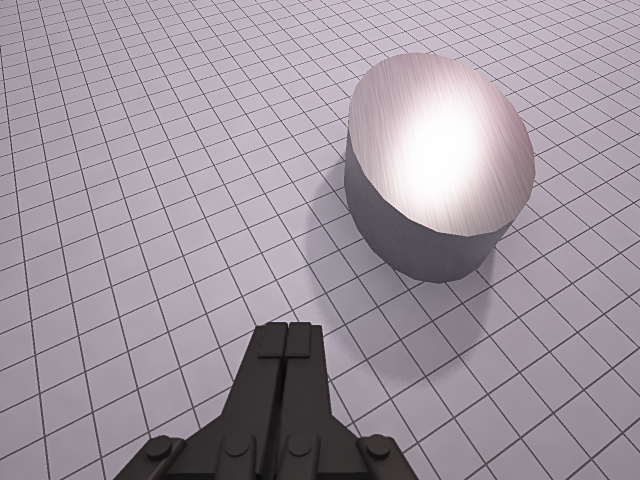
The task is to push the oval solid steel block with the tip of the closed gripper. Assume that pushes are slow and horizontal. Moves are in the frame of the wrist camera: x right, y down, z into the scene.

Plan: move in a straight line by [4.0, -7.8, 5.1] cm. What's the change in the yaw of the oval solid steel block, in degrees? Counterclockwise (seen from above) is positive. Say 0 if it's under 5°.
-11

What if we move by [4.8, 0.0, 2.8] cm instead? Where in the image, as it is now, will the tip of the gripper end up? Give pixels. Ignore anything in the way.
[416, 328]

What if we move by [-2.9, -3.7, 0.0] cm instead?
[198, 235]

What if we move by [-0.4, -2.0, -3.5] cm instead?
[259, 308]

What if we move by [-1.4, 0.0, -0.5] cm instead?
[241, 354]

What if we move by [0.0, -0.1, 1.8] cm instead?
[293, 333]

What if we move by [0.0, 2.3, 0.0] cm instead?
[289, 421]

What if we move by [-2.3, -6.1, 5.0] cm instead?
[249, 184]
